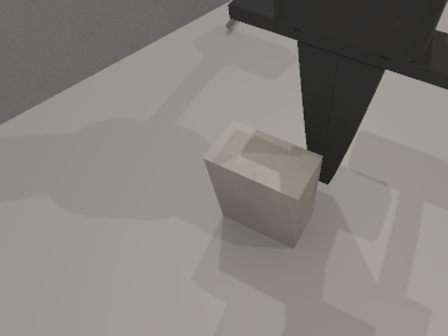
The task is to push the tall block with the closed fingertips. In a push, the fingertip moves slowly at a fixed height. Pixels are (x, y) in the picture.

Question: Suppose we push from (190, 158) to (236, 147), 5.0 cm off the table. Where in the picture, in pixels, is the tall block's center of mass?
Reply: (265, 190)

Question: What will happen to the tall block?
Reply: It slides, and turns clockwise by about 15° (seen from above).
